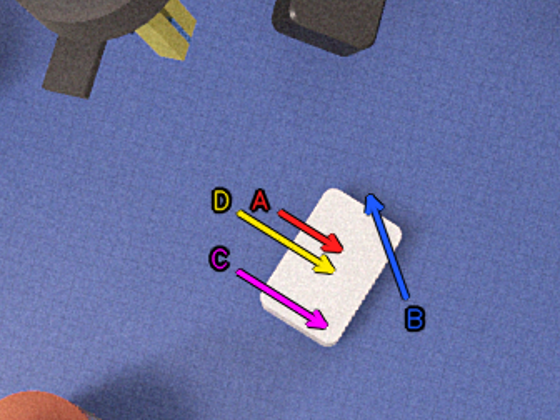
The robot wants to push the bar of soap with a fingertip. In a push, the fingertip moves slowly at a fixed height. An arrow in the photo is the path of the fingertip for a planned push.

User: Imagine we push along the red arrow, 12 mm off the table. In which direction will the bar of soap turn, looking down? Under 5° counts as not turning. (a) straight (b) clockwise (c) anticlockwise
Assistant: b
